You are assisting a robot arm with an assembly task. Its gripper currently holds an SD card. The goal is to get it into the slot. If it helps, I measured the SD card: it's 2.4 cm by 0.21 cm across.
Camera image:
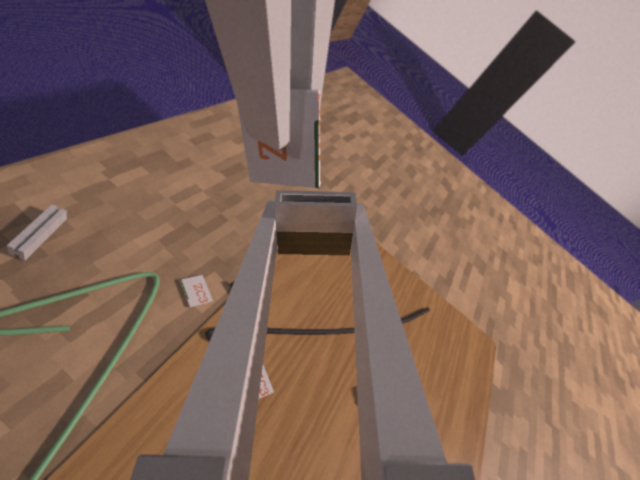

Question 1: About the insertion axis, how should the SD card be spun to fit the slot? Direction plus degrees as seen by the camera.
CCW 10°
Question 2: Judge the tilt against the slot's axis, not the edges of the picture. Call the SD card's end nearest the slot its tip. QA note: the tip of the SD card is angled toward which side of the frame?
Right
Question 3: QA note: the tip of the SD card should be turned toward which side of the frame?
Left
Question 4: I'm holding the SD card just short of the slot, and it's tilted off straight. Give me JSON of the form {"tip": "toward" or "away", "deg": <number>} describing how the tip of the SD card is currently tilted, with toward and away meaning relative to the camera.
{"tip": "toward", "deg": 3}
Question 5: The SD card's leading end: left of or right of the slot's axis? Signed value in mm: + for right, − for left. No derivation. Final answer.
-11.0
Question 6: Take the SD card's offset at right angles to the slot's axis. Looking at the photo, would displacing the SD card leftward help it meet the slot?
No
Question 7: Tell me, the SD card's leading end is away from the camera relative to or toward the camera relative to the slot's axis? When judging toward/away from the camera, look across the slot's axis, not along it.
Toward
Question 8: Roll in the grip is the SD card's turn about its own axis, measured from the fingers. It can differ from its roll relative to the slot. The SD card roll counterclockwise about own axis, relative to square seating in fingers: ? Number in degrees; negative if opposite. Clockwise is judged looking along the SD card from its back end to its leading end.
29
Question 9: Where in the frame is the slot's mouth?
(315, 198)
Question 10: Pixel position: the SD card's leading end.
(285, 183)
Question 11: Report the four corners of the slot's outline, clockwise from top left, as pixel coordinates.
(281, 193), (350, 195), (351, 202), (280, 200)
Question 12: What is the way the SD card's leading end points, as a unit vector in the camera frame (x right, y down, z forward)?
[0.00, 0.73, 0.69]
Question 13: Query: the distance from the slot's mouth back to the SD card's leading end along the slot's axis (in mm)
9.7 mm
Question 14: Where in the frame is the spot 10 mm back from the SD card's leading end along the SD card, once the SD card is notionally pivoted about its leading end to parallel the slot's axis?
(283, 158)
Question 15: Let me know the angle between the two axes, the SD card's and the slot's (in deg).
4 degrees
